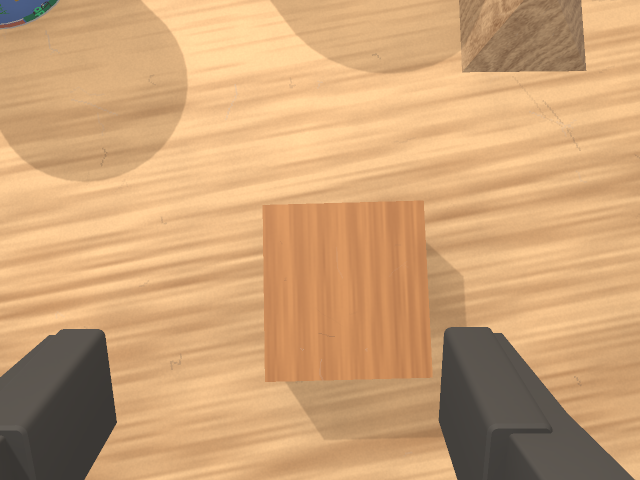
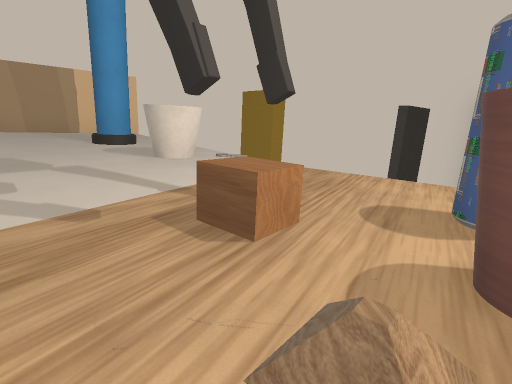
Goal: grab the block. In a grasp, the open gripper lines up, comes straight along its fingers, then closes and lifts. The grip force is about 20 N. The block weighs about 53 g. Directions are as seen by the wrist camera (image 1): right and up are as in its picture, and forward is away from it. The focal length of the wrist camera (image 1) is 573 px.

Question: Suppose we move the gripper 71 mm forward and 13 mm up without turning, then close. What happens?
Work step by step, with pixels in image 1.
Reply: Open fingertips: (192, 286) and (395, 284)
Their height above the table: 13 mm
Way in: a finger hits the block at (432, 365).
Answer: A finger hits the block on the way in.

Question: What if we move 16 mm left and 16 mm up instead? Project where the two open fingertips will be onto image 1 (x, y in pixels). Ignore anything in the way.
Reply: (34, 297) and (362, 295)

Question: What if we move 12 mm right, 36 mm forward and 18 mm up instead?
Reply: (208, 275) and (459, 274)

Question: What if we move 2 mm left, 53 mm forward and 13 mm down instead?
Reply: (172, 378) and (396, 377)

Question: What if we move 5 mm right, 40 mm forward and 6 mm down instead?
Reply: (185, 365) and (428, 364)

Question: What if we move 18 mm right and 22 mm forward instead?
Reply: (220, 355) and (496, 354)
